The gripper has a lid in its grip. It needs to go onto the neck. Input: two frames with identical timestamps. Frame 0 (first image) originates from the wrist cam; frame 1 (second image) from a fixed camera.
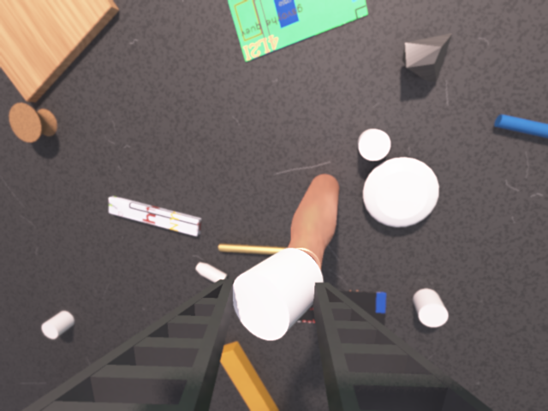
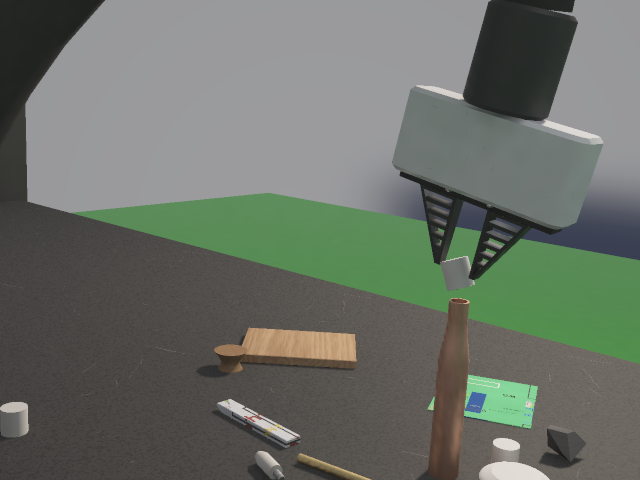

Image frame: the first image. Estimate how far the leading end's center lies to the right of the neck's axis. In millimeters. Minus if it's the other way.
-0.6
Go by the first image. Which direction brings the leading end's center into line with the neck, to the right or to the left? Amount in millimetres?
Right, 0.6 mm
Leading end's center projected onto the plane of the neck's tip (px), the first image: (300, 263)
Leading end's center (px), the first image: (296, 276)
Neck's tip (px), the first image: (301, 266)
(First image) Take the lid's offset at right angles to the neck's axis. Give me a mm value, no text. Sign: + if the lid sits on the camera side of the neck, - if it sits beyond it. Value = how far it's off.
1.1
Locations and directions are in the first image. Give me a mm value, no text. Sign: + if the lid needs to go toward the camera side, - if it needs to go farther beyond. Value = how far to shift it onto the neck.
-1.1
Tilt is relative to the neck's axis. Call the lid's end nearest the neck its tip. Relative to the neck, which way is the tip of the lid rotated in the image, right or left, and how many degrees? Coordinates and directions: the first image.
Right, 21 degrees
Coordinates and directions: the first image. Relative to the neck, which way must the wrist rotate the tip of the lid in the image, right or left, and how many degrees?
Left, 21 degrees
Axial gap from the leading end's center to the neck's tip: 9.9 mm
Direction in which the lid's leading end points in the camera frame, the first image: [0.55, -0.21, 0.81]
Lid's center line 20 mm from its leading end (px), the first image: (262, 303)
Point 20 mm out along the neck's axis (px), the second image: (461, 274)
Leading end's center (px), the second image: (460, 287)
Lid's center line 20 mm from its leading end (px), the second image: (454, 261)
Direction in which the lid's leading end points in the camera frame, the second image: [0.23, 0.97, -0.04]
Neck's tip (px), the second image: (459, 300)
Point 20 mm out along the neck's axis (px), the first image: (292, 295)
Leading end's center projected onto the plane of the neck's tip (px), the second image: (459, 300)
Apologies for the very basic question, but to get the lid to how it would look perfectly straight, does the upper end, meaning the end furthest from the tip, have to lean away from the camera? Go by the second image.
No
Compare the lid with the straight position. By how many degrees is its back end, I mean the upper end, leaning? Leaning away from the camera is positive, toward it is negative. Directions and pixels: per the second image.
+11°
